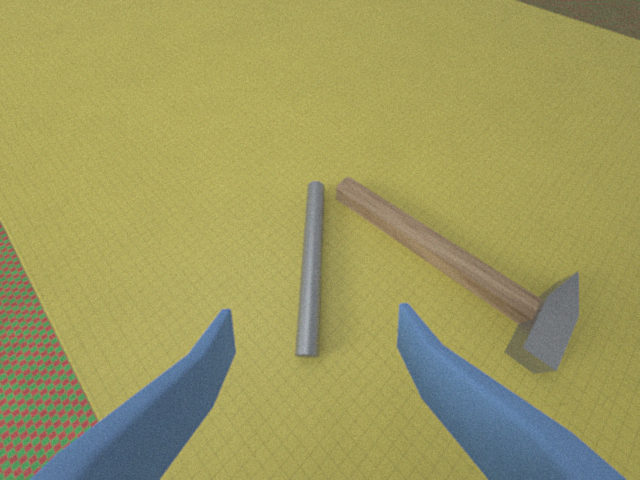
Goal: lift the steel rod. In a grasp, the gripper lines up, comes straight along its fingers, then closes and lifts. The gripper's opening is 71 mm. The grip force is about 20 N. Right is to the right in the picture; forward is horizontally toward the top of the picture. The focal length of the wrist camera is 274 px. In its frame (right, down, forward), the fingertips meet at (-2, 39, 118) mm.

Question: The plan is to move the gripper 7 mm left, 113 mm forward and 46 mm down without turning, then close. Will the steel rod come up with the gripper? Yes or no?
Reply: No

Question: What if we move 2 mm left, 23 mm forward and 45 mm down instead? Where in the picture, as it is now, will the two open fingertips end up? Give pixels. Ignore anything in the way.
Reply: (255, 308) and (370, 305)

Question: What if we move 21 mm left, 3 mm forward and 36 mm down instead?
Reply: (214, 340) and (343, 336)

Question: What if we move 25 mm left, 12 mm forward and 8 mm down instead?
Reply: (189, 309) and (338, 304)

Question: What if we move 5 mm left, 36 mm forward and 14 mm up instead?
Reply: (226, 242) and (383, 238)
